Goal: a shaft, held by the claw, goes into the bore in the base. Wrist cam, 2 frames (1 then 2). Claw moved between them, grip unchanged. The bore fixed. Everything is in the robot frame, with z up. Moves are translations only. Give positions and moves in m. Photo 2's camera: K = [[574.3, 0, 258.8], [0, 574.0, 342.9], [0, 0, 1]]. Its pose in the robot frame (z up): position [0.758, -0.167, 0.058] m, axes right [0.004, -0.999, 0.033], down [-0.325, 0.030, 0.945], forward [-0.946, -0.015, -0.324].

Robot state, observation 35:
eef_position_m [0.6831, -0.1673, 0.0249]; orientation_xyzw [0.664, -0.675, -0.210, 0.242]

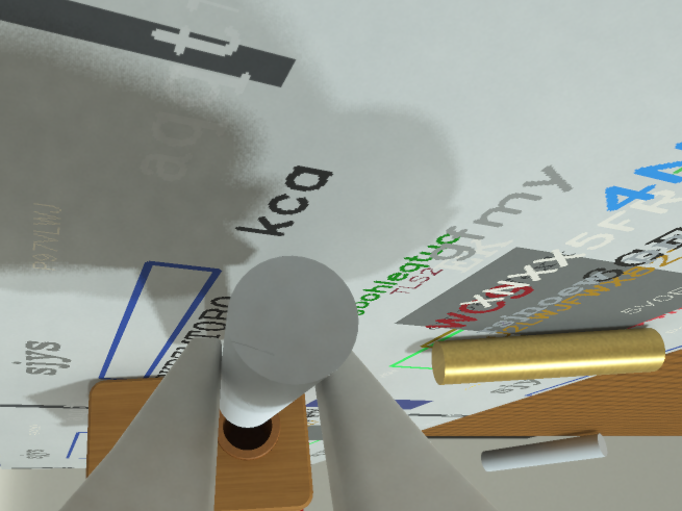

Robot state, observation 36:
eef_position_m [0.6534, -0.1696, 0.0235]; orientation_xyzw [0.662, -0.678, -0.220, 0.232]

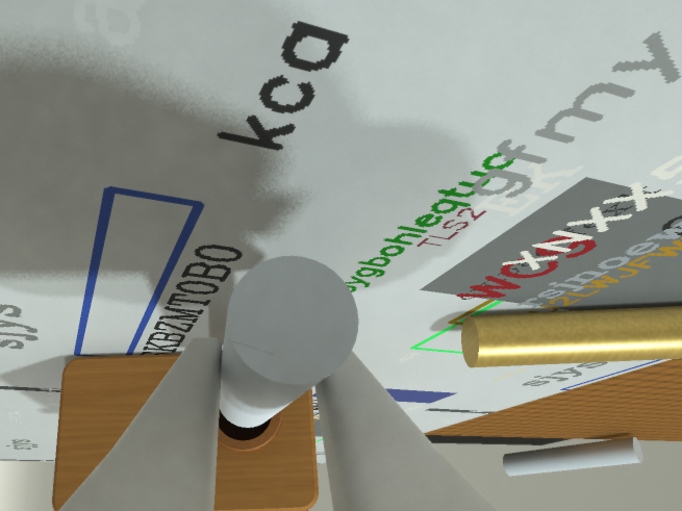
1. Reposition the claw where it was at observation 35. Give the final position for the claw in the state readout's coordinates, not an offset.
[0.6831, -0.1673, 0.0249]
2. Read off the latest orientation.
[0.662, -0.678, -0.220, 0.232]
